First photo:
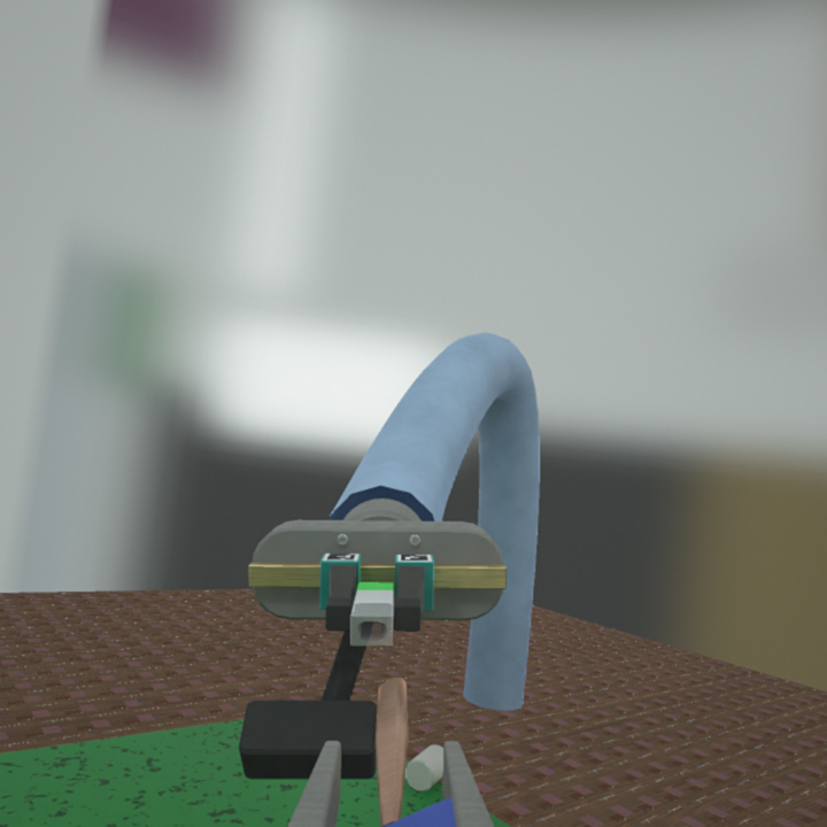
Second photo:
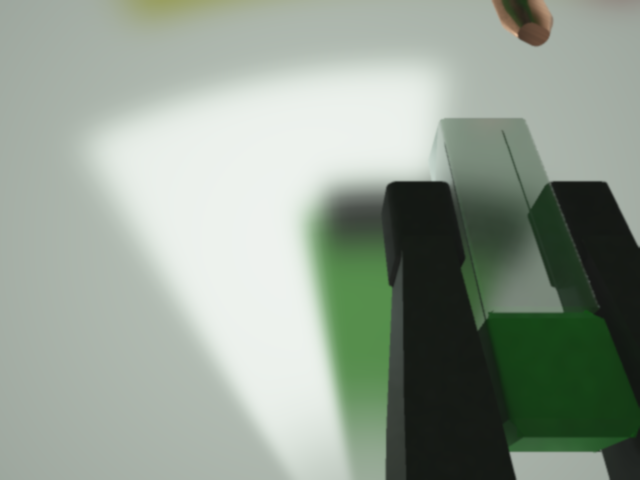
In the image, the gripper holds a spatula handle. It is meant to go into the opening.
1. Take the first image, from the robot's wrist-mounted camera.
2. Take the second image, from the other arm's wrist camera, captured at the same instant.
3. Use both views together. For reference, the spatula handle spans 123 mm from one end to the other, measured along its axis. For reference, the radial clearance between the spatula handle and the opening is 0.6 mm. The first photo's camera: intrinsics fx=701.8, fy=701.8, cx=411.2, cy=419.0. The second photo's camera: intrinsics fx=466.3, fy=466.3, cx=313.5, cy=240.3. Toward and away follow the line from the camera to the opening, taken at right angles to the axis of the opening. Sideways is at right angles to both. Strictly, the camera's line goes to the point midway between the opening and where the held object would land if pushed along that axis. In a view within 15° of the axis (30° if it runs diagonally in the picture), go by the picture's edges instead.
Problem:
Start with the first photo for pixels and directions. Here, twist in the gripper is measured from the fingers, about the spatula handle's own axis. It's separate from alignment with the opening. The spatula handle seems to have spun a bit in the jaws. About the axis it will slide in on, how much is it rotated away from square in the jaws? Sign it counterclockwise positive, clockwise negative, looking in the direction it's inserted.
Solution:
24°
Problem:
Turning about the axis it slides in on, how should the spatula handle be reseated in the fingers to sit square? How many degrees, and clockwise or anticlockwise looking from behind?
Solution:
24 degrees clockwise
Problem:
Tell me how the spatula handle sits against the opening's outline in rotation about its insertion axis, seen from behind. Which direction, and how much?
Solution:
Counterclockwise, 24 degrees
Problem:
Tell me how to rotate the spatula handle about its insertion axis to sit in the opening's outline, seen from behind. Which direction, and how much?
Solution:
Clockwise, 24 degrees
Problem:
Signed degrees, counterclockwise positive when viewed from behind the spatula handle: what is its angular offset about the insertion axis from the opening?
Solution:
+24
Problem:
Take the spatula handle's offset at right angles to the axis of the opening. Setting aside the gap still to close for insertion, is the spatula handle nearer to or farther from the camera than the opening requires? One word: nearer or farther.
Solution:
farther
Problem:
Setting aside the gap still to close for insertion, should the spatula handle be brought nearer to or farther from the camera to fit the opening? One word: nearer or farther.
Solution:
nearer
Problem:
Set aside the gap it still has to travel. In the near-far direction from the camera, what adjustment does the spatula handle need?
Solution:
Move it nearer the camera.
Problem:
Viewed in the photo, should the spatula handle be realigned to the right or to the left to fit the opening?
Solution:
Left
